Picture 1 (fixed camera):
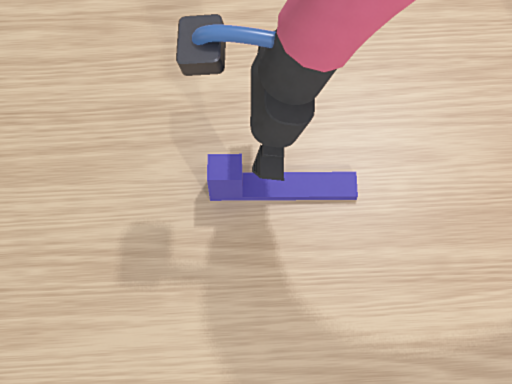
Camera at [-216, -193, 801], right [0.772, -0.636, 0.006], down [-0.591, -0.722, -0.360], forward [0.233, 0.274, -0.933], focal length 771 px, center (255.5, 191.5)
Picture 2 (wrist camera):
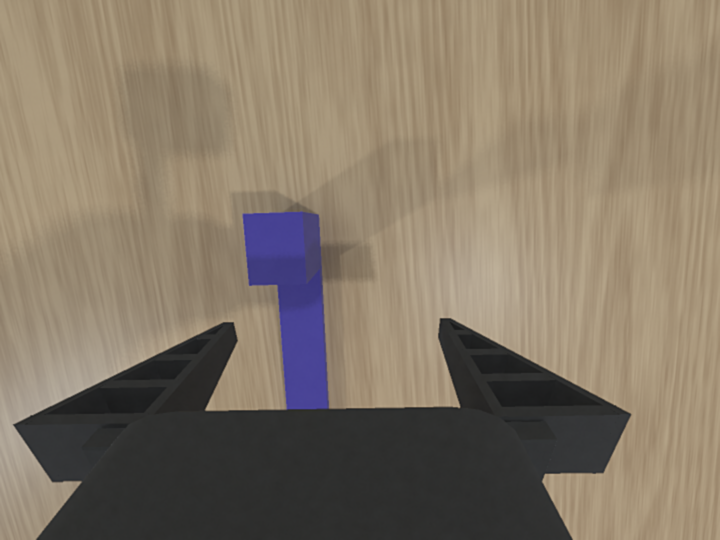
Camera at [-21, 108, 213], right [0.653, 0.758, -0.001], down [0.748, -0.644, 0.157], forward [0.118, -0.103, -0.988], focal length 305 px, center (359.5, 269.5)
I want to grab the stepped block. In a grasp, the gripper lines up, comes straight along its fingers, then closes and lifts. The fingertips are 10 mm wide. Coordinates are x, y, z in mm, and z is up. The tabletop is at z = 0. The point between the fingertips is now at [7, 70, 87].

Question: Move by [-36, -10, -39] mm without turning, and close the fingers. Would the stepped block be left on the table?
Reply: No
